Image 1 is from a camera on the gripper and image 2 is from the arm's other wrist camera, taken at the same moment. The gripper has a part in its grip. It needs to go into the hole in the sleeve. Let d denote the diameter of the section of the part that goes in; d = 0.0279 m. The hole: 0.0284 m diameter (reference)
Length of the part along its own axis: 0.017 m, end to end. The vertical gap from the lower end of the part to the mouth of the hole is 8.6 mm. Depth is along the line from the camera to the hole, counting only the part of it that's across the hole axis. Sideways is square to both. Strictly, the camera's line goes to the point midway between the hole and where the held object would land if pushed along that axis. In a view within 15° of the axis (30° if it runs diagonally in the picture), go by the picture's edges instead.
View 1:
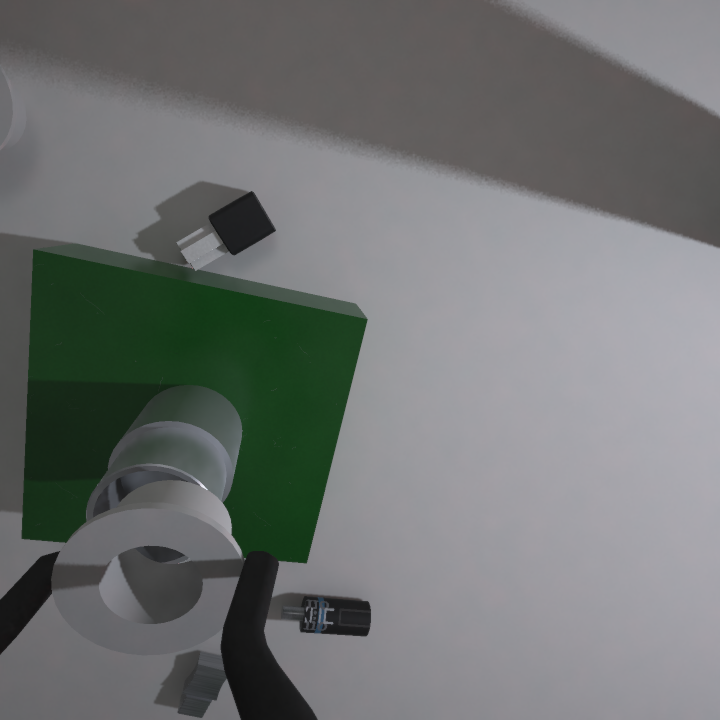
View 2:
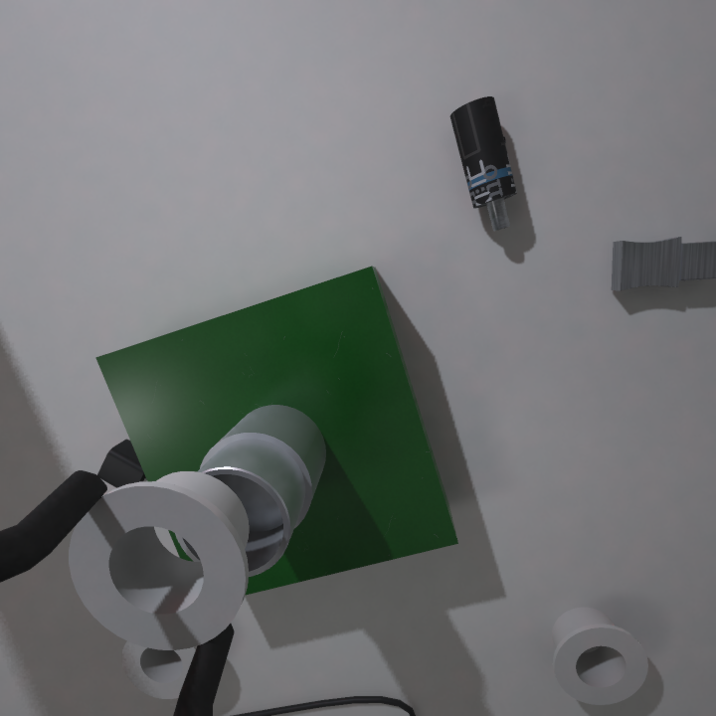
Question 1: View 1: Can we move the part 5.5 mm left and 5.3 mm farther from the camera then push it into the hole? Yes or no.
Yes. It's already straight, so go ahead.
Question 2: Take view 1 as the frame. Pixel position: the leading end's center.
(172, 530)
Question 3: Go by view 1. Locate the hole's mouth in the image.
(152, 518)
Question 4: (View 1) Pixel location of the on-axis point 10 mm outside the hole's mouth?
(140, 545)
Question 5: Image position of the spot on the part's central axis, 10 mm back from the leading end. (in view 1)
(161, 559)
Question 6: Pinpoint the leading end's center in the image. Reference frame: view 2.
(193, 524)
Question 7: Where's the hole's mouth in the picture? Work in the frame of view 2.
(230, 524)
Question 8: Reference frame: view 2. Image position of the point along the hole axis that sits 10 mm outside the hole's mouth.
(215, 547)
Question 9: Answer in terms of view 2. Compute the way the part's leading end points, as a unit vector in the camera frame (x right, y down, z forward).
[0.08, -0.18, 0.98]
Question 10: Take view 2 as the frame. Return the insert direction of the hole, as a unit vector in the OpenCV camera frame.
[0.08, -0.18, 0.98]
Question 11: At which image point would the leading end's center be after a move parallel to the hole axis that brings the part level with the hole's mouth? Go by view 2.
(207, 506)
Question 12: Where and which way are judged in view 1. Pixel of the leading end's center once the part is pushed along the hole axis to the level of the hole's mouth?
(180, 508)
